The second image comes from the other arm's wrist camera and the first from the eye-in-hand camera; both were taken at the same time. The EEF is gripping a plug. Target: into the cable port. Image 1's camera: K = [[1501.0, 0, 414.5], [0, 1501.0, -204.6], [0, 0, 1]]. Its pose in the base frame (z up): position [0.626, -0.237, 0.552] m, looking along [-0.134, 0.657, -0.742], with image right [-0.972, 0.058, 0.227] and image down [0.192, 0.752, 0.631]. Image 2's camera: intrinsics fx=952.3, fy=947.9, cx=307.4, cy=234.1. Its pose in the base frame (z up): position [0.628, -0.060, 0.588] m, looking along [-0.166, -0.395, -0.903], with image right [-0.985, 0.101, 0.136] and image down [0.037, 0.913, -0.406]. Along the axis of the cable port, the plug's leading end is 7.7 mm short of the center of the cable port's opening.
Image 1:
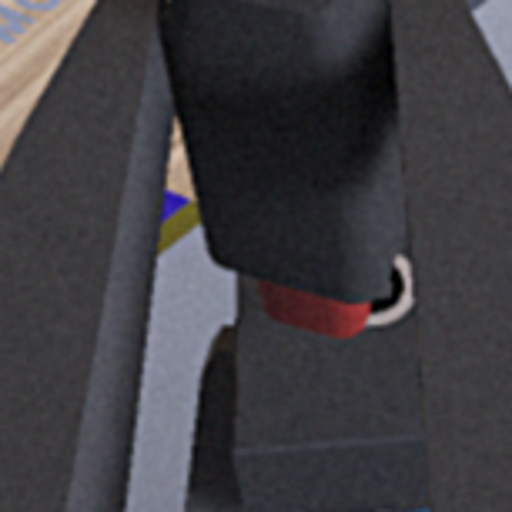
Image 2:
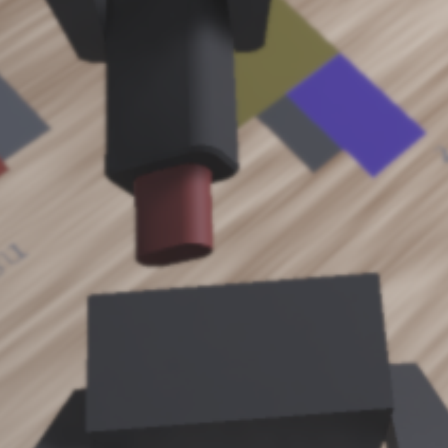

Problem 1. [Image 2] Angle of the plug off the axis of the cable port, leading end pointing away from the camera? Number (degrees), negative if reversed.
0
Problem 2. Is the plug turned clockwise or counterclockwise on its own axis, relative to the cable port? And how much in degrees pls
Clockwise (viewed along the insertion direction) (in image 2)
clockwise, 22°
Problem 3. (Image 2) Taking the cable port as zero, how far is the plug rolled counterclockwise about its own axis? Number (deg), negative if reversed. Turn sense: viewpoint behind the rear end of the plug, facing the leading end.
-22
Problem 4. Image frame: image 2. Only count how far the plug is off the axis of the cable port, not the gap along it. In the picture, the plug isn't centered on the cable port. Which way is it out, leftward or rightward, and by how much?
Leftward, 3.7 mm
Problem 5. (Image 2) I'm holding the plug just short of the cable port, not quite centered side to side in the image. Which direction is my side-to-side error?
Leftward.
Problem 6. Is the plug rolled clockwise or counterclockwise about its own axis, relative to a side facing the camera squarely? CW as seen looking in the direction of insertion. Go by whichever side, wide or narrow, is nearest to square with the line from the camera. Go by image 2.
clockwise
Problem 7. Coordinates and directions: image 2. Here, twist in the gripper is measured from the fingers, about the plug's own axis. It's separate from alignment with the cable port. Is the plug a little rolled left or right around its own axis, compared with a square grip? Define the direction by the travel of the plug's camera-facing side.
left
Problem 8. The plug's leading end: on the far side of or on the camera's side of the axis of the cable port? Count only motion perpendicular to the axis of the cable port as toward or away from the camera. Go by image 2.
camera's side
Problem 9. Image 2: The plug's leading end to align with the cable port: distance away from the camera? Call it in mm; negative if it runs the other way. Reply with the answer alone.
+5.5
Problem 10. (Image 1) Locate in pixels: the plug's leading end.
(315, 304)
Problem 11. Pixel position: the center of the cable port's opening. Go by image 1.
(349, 288)
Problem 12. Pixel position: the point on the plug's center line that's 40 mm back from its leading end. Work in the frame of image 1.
(278, 39)
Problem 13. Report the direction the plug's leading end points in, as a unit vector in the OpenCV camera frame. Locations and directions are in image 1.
[0.03, 0.74, 0.67]
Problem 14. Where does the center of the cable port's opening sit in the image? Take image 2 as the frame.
(205, 325)
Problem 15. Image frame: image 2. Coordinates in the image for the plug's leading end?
(174, 256)
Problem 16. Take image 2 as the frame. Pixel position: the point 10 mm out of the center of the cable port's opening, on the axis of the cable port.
(202, 254)
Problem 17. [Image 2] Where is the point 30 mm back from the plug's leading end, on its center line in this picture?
(170, 57)
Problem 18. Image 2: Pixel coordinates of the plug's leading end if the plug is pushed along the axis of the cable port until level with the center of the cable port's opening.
(175, 313)
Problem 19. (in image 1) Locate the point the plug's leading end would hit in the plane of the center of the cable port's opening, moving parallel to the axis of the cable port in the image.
(321, 345)
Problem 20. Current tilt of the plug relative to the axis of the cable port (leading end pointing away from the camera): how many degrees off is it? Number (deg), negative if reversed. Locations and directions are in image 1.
0
